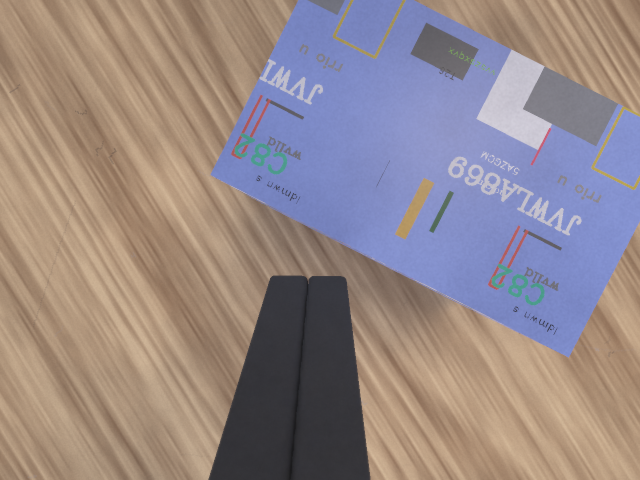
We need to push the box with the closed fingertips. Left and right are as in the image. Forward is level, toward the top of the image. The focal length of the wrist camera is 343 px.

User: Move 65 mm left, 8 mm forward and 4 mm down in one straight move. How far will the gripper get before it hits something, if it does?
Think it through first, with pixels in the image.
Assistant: Path of the gripper's tip: (308, 293) to (92, 265)
Height above the table: 74 mm to 70 mm
Nothing is in the way.
Answer: All the way

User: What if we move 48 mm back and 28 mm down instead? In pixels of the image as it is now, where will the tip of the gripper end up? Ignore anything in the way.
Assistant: (311, 409)

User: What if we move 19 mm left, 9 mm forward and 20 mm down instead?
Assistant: (255, 259)

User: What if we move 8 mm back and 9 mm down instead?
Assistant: (308, 315)

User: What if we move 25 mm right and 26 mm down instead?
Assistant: (379, 280)
